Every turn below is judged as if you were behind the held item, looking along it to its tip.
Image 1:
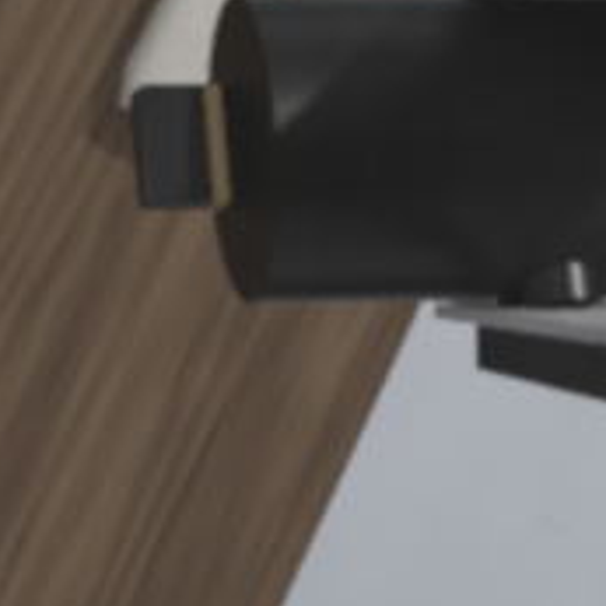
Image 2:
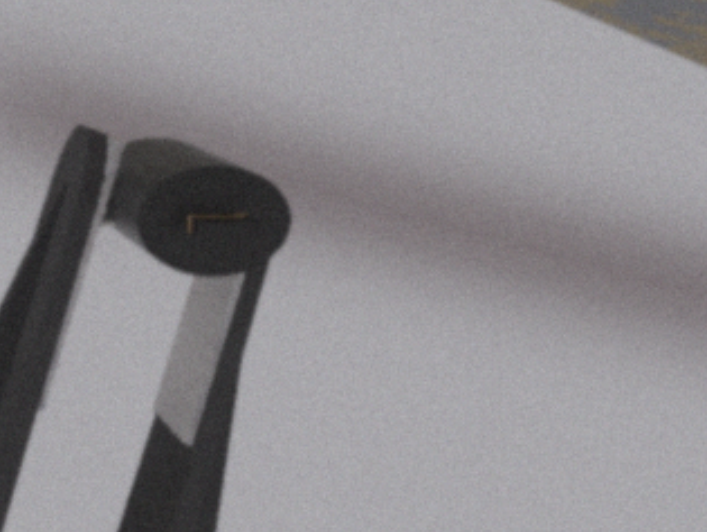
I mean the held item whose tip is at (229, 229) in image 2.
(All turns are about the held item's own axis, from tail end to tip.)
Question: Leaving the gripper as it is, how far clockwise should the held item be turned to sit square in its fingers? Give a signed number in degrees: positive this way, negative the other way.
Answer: -16
